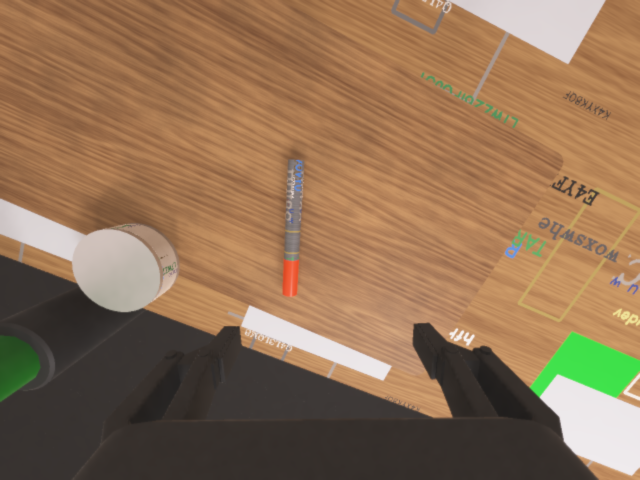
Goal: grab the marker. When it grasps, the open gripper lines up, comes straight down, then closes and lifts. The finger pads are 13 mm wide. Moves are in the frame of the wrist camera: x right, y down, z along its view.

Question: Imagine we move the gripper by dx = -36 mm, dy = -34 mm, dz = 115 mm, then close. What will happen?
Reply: The fingers miss it, and close on air.

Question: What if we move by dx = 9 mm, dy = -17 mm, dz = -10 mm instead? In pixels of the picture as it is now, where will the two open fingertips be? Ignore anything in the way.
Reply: (251, 310) and (437, 307)

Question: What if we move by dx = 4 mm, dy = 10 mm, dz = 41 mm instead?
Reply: (264, 329) and (398, 327)

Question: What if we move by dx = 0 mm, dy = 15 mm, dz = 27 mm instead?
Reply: (253, 343) and (397, 341)

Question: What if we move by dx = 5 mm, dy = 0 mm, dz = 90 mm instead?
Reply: (277, 299) and (382, 297)

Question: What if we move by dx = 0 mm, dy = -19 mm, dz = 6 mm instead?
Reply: (244, 299) and (409, 296)

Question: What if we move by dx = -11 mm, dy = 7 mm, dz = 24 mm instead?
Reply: (236, 333) and (382, 331)

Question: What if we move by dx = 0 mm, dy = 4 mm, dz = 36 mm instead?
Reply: (257, 323) and (393, 320)

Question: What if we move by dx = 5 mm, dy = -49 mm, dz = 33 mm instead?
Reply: (263, 247) and (402, 244)
